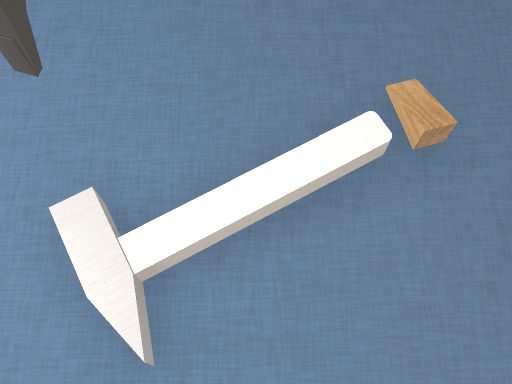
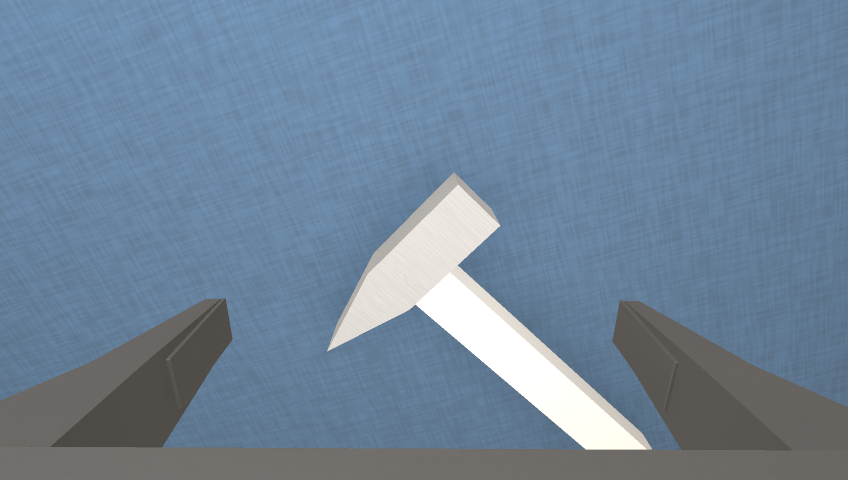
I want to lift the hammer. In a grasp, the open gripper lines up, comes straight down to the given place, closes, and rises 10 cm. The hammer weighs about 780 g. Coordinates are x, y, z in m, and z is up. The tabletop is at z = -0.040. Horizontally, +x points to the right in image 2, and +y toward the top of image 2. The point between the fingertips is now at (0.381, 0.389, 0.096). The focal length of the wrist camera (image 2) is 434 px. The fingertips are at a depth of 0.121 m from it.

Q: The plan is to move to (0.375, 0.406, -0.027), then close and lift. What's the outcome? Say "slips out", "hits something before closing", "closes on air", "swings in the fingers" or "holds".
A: slips out

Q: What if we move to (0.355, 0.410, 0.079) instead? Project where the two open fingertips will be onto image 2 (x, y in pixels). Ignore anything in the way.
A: (154, 226) and (514, 228)

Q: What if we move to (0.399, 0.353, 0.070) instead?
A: (325, 368) and (620, 370)

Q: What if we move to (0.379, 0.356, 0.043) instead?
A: (291, 322) and (547, 323)

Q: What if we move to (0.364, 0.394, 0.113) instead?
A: (127, 335) and (576, 337)

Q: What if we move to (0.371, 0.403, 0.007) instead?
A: (283, 193) and (517, 194)

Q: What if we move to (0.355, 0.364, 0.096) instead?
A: (154, 391) and (515, 393)
